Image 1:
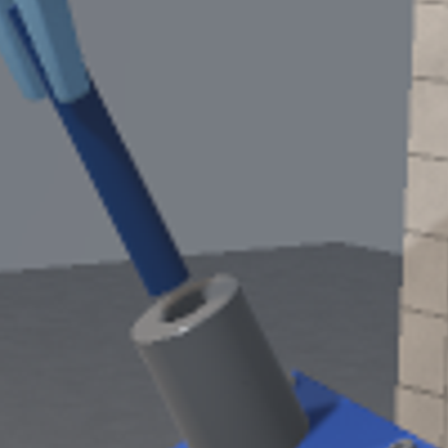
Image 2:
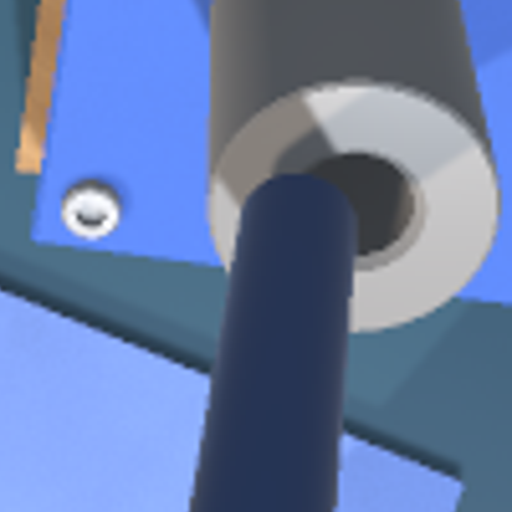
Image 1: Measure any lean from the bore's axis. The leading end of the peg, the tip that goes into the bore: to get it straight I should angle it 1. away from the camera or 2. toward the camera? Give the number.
1
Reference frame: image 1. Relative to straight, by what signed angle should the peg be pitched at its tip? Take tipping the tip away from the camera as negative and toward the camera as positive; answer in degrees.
-6°
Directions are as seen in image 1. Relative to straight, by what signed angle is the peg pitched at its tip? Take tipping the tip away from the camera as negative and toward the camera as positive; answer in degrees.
+6°
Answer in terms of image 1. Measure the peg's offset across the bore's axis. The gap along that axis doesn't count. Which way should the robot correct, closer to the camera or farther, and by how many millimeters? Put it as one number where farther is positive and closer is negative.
-4.8 mm
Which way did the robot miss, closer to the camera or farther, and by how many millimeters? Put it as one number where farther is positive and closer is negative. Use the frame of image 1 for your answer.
+4.8 mm
